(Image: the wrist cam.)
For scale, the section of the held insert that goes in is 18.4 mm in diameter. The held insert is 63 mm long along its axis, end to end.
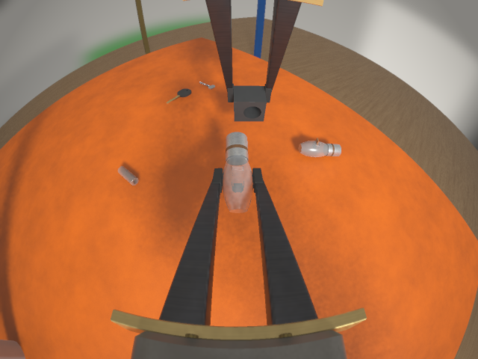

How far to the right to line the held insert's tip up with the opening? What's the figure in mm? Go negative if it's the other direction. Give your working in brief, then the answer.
Tip at (236, 137), opening at (252, 112)
Gap along the axis ≈ 43.9 mm
Pushed straight in, it lands at (236, 102)
Its miss has a component of 15.7 px to the left
Scale that way ≈ 0.98 px/mm
Offset = 15.7 / 0.98 = 16.0 mm
Answer: +16.0
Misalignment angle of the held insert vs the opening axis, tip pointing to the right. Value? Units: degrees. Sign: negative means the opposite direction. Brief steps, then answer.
Tip at (236, 137)
50 mm back along its center line: (238, 193)
If it were straight, that would be at (236, 192)
The difference has a component of 1.0 px to the right
At about 1.34 px/mm, that's 1.0 / 1.34 = 0.7 mm
Its rear end leans asin(0.7 / 50) = 1° that way, so its tip points to the left
Answer: -1
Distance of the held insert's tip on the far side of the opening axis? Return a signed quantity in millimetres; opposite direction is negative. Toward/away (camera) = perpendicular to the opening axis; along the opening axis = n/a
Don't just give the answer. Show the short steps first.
Tip at (236, 137), opening at (252, 112)
Gap along the axis ≈ 43.9 mm
Pushed straight in, it lands at (236, 102)
Its miss has a component of 10.3 px nearer to the camera
Scale that way ≈ 0.69 px/mm
Offset = 10.3 / 0.69 = 14.9 mm
Answer: -14.9
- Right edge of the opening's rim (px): (261, 112)
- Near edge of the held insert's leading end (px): (235, 132)
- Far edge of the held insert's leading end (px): (237, 143)
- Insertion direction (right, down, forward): [-0.01, -0.91, 0.42]
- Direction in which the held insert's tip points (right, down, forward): [-0.03, -0.93, 0.37]
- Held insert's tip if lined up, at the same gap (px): (254, 146)
